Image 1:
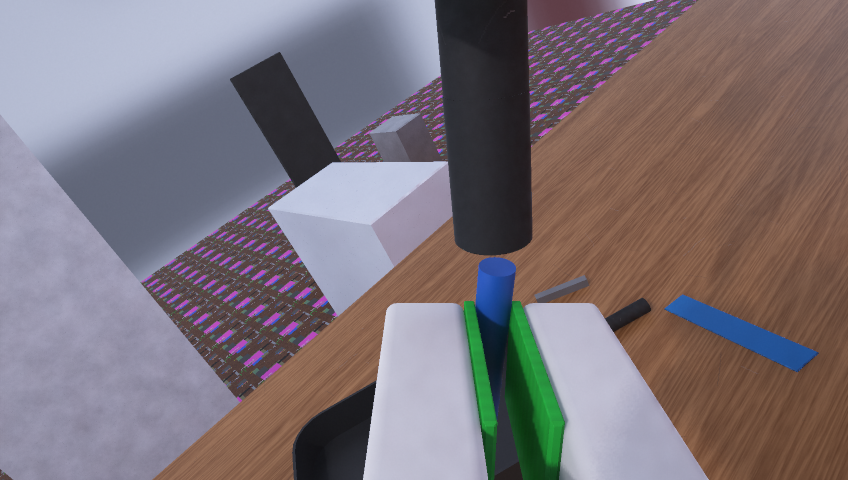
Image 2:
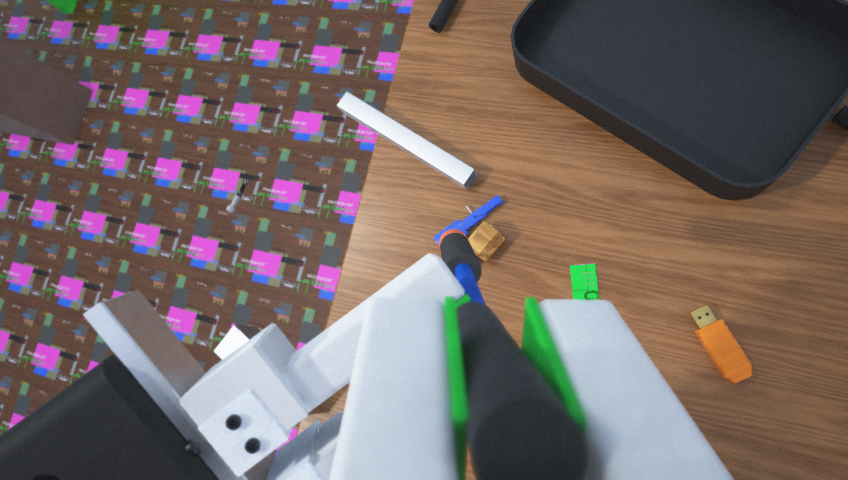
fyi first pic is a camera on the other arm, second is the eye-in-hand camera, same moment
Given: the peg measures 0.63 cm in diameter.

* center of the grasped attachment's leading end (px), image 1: [493, 238]
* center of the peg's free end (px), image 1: [497, 266]
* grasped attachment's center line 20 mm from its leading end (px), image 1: [486, 114]
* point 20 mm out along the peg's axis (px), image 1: [509, 153]
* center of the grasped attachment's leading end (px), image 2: [473, 325]
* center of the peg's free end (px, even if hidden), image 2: [479, 318]
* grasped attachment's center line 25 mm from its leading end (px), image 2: [481, 345]
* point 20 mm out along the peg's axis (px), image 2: [487, 344]
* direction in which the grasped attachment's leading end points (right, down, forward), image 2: [0.02, -0.01, 1.00]
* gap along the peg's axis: 6 mm
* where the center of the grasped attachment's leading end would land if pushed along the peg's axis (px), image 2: [471, 318]
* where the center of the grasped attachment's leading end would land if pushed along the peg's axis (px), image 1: [490, 271]
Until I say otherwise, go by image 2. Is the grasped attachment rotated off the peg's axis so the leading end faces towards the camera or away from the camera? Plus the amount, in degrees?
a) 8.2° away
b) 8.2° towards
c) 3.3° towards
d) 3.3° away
a
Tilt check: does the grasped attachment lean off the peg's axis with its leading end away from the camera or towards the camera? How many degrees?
8.2° away
